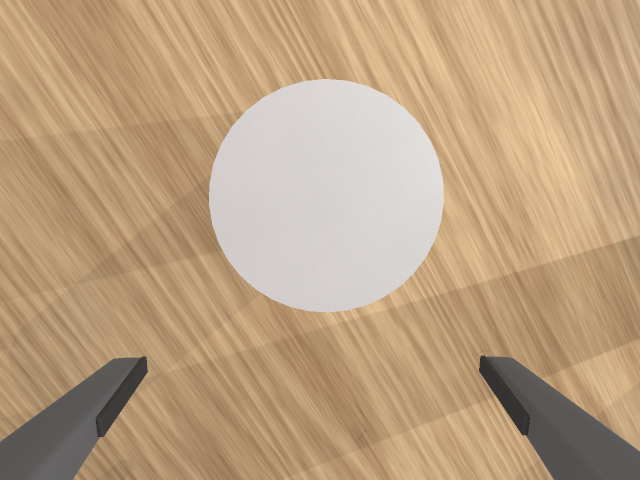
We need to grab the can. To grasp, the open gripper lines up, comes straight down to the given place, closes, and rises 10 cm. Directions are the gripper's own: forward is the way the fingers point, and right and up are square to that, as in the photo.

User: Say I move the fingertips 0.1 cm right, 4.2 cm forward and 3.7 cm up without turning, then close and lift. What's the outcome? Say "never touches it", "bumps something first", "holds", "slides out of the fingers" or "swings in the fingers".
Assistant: holds
